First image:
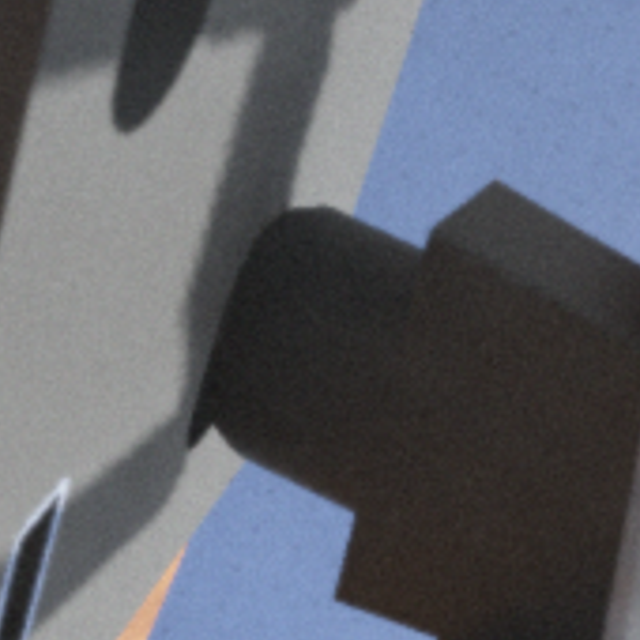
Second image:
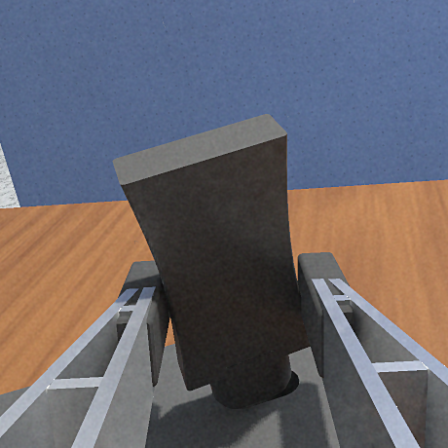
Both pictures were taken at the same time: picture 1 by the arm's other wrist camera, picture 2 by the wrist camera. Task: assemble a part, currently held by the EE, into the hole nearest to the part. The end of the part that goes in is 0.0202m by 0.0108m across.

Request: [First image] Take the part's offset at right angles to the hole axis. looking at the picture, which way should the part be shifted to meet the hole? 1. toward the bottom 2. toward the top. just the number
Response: 1
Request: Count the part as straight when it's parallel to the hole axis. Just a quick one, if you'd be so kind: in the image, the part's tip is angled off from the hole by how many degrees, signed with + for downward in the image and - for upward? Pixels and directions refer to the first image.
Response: -2°
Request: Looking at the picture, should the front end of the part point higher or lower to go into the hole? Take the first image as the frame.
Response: lower
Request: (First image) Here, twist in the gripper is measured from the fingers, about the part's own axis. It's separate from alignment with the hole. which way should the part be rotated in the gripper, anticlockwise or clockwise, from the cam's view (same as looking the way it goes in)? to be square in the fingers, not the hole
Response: clockwise
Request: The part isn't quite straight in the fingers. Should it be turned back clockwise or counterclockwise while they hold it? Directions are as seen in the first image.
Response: It should be turned back clockwise, 16 degrees.
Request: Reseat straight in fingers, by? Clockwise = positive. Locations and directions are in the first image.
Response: +16°
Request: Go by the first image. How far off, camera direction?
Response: 1.4 mm too close to the camera.
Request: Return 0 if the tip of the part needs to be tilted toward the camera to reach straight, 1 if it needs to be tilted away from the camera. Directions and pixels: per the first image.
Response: 0
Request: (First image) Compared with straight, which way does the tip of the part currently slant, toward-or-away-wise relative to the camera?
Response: Away from the camera
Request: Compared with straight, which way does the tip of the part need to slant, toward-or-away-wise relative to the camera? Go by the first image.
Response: Toward the camera
